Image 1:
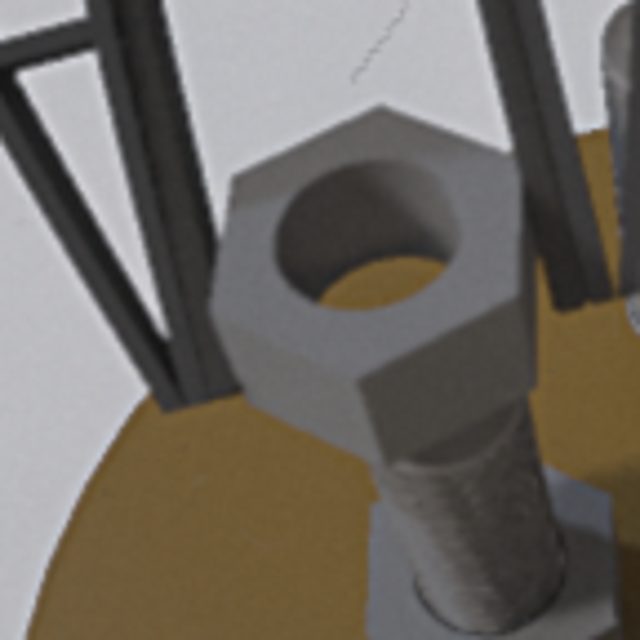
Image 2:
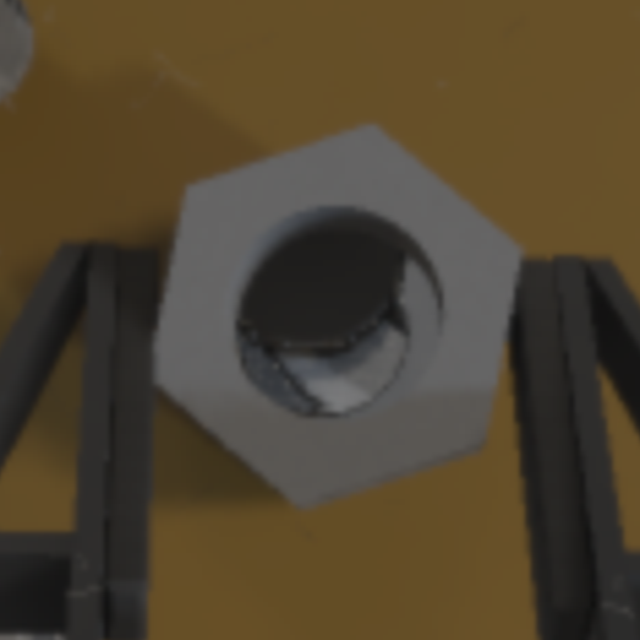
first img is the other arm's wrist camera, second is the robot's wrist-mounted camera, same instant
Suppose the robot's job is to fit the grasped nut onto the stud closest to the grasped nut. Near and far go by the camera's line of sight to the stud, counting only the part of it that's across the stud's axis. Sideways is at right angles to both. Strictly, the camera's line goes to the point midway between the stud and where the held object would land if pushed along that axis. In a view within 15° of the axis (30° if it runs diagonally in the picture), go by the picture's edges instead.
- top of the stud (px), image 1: (437,394)
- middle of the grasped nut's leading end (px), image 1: (395,330)
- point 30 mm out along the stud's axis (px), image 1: (355,109)
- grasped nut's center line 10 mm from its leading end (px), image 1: (368,235)
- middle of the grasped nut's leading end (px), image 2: (338,330)
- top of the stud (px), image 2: (308,253)
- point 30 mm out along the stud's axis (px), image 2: (289,132)
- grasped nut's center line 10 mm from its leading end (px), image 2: (334,313)
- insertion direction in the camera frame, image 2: [0.10, 0.19, 0.98]
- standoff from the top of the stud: 1.0 mm
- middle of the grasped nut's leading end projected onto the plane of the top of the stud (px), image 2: (338,333)
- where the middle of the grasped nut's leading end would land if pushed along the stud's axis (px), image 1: (398,338)
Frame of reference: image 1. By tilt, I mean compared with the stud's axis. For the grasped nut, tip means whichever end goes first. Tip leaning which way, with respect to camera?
Toward the camera.
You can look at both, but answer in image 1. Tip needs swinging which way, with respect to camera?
Away from the camera.
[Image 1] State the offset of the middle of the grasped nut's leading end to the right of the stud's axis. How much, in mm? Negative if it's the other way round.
-1.4
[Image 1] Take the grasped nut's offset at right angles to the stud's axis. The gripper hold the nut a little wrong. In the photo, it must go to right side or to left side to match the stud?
Right side
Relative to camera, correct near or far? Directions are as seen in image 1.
Near
